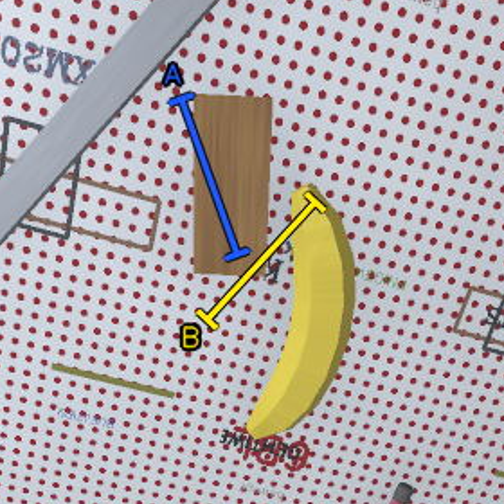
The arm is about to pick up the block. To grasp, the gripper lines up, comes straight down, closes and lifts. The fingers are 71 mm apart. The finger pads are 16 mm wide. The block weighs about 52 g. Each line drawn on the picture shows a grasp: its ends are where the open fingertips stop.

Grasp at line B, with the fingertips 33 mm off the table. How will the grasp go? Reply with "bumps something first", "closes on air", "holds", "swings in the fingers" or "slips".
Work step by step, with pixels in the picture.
Open fingertips: (207, 319) and (315, 202)
Way in: clear.
The fingers overlap it by 5 mm from their tips.
They meet a corner or a slope.
That's too steep for friction to hold.
Answer: slips
